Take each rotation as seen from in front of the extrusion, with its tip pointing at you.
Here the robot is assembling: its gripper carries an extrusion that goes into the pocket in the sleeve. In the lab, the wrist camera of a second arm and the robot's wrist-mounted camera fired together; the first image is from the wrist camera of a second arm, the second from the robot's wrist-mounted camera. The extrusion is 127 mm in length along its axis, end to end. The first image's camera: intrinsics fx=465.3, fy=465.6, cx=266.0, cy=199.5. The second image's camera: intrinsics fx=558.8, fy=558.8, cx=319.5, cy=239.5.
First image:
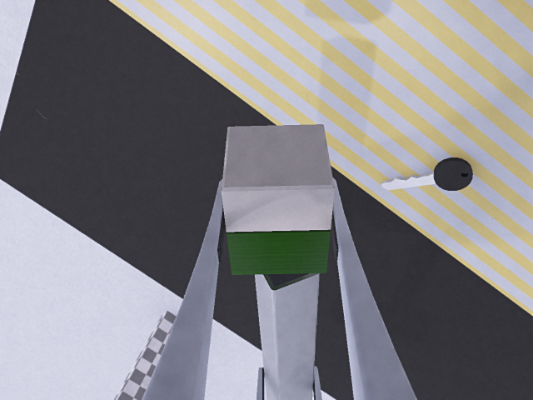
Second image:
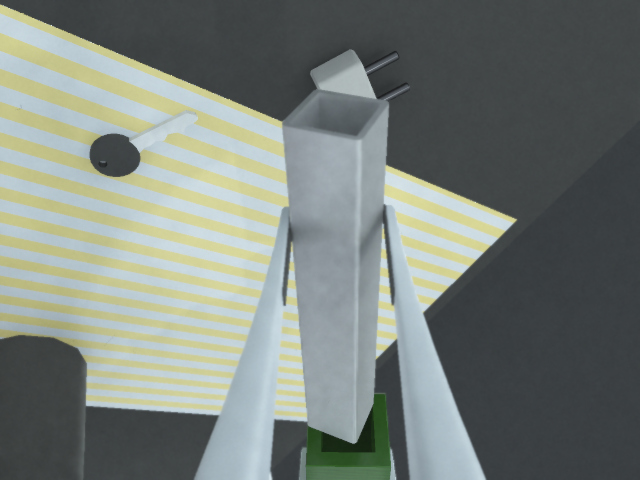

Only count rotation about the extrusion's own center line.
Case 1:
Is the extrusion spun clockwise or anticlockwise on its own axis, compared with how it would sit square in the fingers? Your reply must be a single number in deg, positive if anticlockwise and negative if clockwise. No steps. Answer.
23
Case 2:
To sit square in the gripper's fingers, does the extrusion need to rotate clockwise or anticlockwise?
Clockwise
